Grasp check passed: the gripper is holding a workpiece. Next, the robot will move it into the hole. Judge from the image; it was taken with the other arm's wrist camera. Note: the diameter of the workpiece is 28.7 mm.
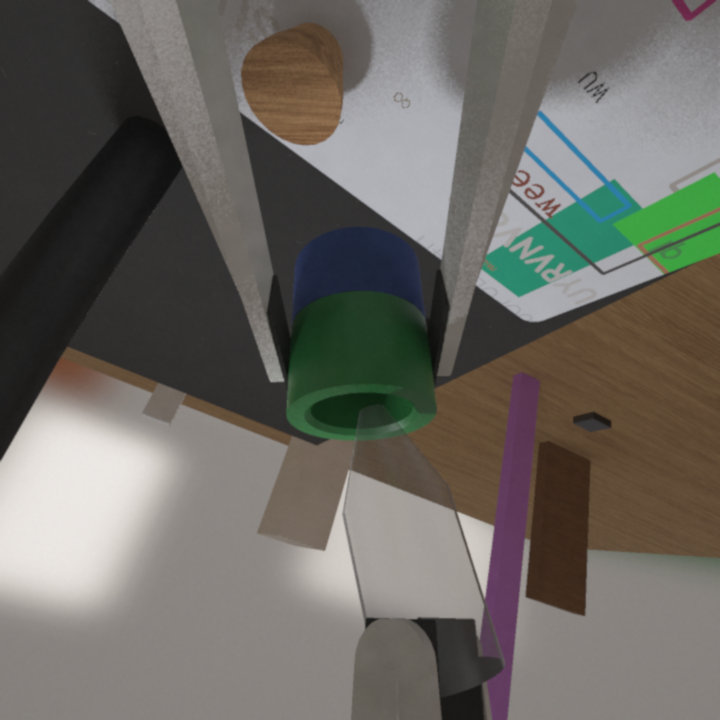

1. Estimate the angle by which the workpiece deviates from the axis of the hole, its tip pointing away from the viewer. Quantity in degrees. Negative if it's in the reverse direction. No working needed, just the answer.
-3
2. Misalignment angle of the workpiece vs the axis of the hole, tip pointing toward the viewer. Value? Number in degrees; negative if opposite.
3
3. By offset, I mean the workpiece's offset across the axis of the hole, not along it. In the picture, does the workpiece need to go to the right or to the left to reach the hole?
It needs to go to the left.
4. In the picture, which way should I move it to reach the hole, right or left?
left
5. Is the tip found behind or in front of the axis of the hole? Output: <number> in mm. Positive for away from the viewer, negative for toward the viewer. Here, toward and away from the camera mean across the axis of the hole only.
-7.3
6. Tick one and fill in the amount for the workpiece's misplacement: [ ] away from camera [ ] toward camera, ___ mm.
Toward camera, 7.3 mm
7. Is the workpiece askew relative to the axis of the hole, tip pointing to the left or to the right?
Left
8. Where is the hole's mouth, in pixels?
x=361, y=416
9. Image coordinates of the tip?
x=371, y=409
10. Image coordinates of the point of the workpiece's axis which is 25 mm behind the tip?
x=394, y=497
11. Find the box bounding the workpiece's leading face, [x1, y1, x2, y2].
[359, 404, 383, 414]
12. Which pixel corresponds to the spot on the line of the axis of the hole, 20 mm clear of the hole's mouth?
x=364, y=483
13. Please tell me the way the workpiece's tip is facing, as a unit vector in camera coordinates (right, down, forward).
[-0.23, -0.87, 0.43]
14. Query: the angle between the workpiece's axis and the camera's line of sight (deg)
71
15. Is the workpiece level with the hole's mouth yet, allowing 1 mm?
Yes
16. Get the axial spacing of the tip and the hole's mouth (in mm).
0.9
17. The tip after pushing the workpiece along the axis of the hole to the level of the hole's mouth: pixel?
x=371, y=406
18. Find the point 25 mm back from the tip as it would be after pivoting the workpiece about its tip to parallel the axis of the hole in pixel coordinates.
x=376, y=499
